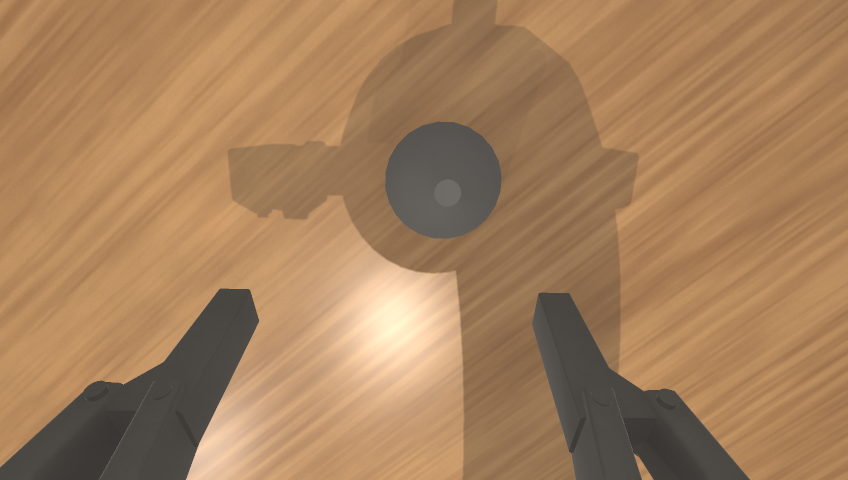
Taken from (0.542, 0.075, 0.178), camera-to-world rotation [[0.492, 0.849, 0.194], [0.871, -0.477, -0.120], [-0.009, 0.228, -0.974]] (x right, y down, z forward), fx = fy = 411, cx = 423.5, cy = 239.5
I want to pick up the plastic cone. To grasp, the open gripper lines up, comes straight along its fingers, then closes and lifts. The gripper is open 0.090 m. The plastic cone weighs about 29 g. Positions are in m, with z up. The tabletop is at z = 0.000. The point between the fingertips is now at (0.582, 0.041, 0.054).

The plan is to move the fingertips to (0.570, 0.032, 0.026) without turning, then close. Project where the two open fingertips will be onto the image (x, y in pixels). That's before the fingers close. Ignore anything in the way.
(248, 262) and (481, 265)

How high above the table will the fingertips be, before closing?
0.026 m

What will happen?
The fingers miss it, and close on air.

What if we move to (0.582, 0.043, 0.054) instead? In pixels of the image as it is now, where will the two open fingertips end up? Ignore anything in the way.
(261, 302) and (542, 306)

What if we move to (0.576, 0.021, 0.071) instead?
(163, 343) and (480, 347)

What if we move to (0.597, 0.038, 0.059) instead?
(269, 355) and (553, 359)

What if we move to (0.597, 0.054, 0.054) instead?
(316, 326) and (593, 329)
